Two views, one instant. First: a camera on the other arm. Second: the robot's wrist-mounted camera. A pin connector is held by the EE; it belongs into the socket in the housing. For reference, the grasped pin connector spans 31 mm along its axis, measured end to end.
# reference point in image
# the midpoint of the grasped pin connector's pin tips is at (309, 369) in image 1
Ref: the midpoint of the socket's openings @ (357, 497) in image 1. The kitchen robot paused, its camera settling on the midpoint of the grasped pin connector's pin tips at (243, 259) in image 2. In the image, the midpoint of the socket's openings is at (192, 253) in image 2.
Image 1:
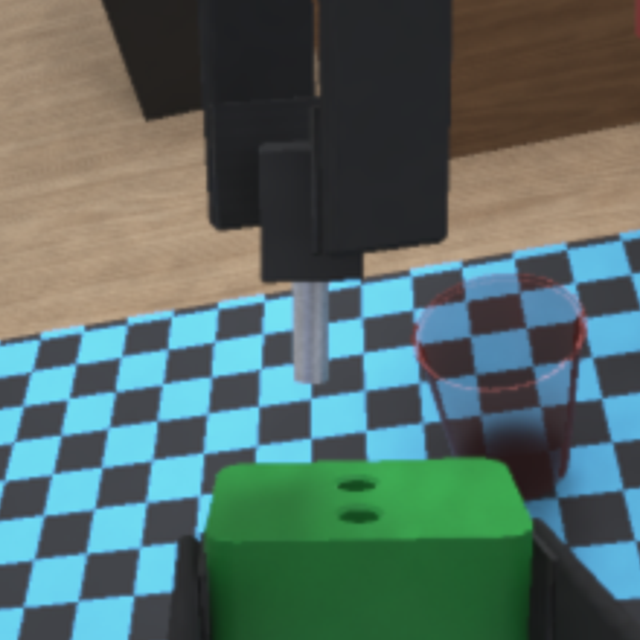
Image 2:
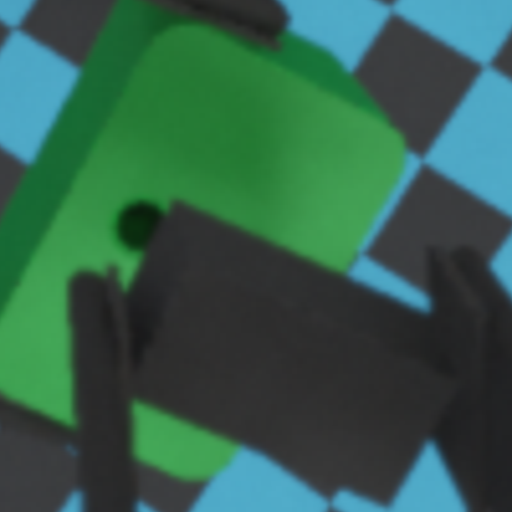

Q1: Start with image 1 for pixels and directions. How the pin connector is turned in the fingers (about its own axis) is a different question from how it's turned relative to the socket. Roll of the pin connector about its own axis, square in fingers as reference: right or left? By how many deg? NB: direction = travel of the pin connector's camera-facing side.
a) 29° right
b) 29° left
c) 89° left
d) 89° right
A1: b

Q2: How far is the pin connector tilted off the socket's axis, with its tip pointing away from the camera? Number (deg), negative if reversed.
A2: -2

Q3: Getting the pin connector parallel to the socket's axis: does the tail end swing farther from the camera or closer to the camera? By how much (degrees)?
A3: 2° closer
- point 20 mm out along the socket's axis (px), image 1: (356, 367)
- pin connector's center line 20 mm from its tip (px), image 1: (309, 226)
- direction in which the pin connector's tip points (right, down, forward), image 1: [0.03, 0.95, 0.32]
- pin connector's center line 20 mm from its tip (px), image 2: (274, 338)
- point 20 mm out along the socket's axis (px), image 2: (211, 317)
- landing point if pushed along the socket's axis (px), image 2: (221, 200)
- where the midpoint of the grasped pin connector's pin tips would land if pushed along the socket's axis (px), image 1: (313, 498)

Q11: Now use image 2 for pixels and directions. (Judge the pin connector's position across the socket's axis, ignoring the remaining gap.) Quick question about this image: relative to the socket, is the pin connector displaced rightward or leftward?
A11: It's displaced rightward.

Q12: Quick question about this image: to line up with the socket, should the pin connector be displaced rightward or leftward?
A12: It should be displaced leftward.
